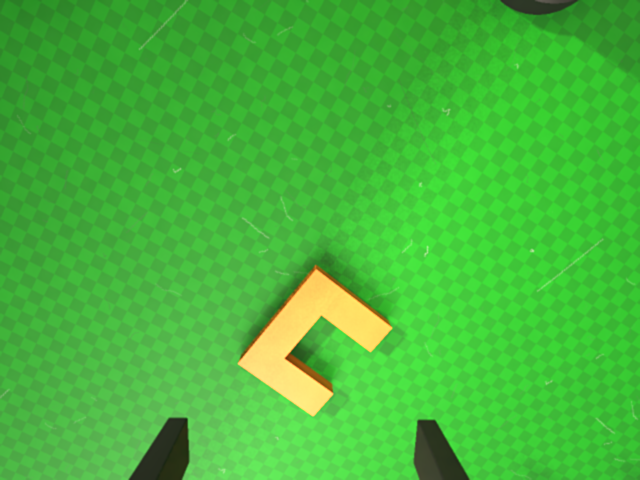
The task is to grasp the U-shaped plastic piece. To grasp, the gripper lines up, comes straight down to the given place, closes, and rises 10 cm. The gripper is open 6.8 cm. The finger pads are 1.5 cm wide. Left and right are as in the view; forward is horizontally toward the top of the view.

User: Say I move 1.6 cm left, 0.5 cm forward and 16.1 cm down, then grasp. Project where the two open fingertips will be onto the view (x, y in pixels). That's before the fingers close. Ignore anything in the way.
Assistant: (238, 272) and (331, 274)

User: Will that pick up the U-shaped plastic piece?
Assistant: No.

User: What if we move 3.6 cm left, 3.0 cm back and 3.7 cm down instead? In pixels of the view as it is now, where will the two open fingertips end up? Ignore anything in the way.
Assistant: (136, 439) and (301, 440)
